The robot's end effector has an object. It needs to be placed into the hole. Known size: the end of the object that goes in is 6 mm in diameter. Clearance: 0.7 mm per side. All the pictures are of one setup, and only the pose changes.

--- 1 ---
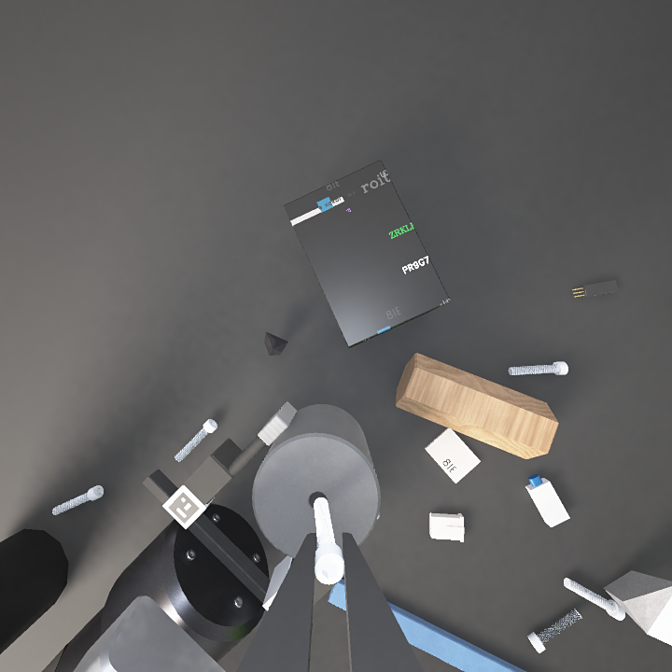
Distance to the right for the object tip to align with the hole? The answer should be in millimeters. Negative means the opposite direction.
-1.4

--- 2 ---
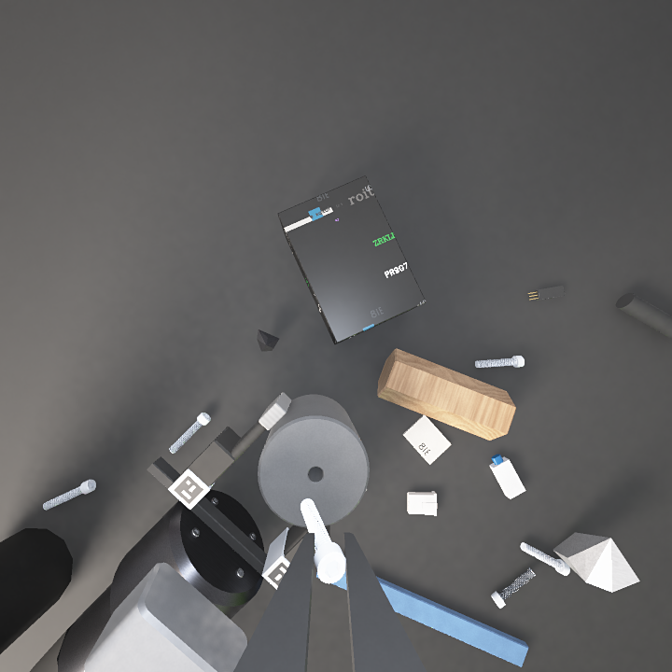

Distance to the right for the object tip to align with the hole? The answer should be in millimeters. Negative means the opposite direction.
+4.2

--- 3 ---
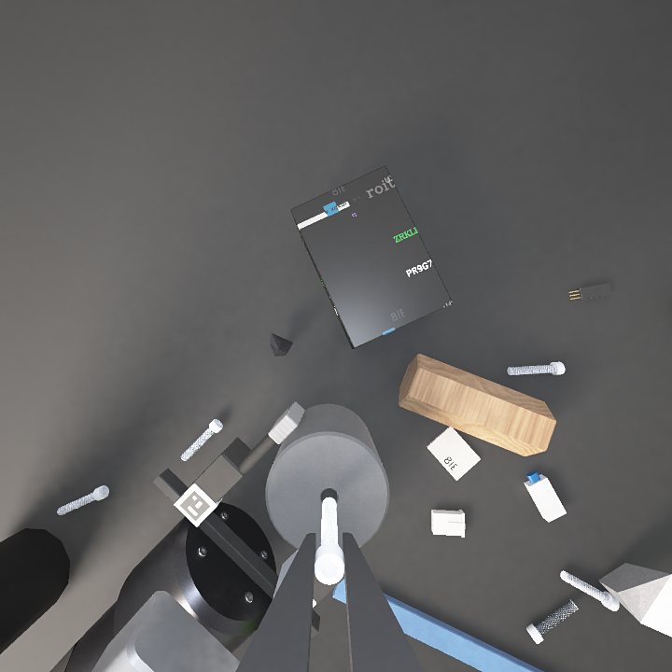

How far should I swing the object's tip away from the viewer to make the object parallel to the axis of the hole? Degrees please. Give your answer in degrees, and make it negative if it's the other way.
0

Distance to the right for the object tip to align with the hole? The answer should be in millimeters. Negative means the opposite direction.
0.0
